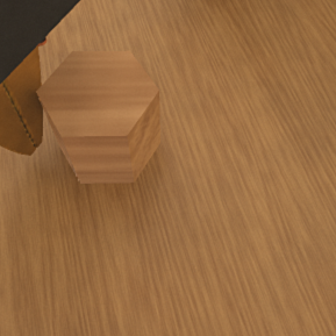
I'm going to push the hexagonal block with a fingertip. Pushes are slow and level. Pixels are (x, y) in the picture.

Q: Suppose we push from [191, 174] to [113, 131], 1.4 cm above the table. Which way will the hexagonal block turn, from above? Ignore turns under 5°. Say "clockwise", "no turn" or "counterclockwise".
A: no turn
